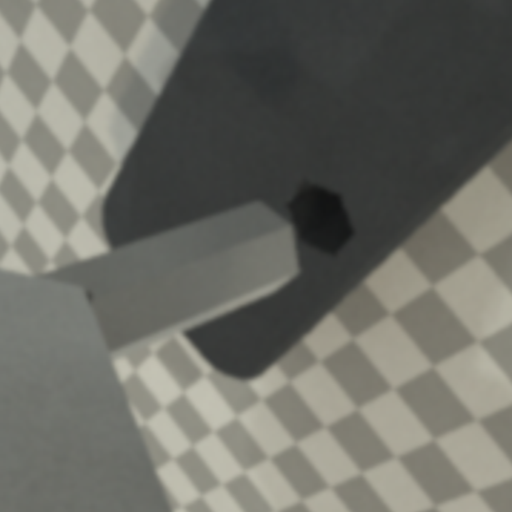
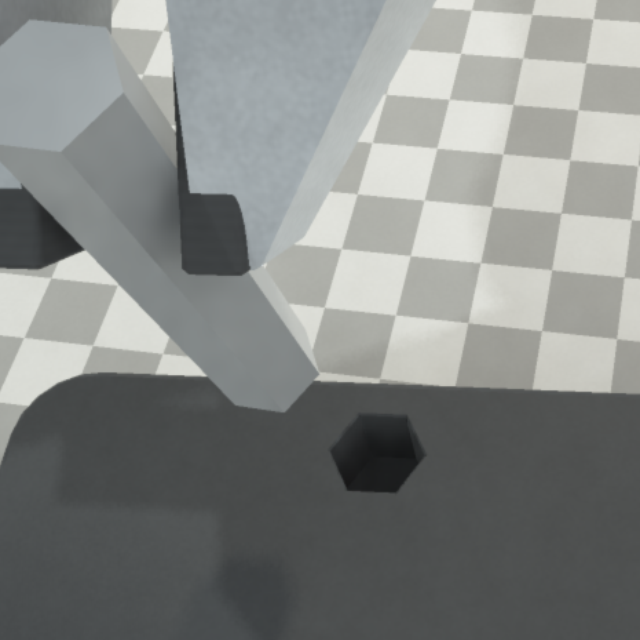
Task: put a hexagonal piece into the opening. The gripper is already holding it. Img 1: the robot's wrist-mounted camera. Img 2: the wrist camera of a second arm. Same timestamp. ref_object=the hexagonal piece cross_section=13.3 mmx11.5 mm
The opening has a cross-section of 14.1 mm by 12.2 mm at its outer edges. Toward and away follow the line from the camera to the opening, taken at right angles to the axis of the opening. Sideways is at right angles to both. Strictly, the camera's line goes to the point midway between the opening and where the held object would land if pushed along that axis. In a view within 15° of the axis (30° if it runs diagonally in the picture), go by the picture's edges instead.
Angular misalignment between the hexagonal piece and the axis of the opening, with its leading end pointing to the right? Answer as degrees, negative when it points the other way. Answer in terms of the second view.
6
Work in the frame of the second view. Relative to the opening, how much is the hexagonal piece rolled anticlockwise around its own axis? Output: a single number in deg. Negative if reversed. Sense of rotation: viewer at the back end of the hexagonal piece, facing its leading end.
-7
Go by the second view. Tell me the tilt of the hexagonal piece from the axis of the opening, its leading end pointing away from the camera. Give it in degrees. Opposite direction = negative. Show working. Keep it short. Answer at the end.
Leading end at (270, 367)
50 mm back along its center line: (124, 184)
If it were straight, that would be at (159, 99)
The difference has a component of 62.3 px nearer to the camera
At about 7.65 px/mm, that's 62.3 / 7.65 = 8.1 mm
Its back end leans asin(8.1 / 50) = 9° that way, so its leading end points further from the camera
=> 9
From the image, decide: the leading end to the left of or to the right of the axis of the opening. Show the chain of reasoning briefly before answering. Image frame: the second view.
Leading end at (270, 367), opening at (376, 452)
Gap along the axis ≈ 23.0 mm
Pushed straight in, it lands at (304, 447)
Its miss has a component of 66.6 px to the left
Scale that way ≈ 6.92 px/mm
Offset = 66.6 / 6.92 = 9.6 mm
=> left
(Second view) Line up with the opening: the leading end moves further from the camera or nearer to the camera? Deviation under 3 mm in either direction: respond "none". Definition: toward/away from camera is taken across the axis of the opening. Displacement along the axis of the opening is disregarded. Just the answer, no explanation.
nearer
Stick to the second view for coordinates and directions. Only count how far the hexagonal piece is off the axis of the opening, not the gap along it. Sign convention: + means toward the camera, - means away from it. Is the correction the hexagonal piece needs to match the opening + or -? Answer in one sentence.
The correction is +.
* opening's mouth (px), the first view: (319, 218)
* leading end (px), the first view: (266, 246)
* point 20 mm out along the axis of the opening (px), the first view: (245, 273)
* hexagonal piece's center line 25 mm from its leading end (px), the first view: (122, 301)
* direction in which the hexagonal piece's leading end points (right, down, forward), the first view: [0.73, -0.24, 0.64]
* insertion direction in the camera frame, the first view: [0.62, -0.41, 0.67]
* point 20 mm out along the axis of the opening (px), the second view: (356, 384)
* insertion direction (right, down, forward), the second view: [0.05, 0.56, 0.82]
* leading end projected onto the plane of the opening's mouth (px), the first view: (353, 183)
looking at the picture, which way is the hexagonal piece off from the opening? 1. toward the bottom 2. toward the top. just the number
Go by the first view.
2
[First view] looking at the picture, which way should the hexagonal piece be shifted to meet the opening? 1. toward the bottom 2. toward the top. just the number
1
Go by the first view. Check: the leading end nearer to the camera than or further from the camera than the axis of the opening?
nearer
